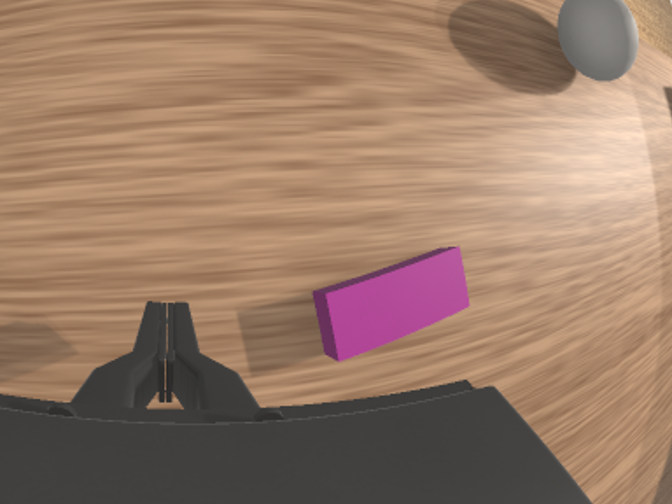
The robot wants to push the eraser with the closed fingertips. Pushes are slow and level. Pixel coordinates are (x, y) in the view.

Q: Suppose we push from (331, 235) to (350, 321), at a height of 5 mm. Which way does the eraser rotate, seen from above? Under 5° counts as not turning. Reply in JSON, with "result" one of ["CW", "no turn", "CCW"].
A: {"result": "CCW"}
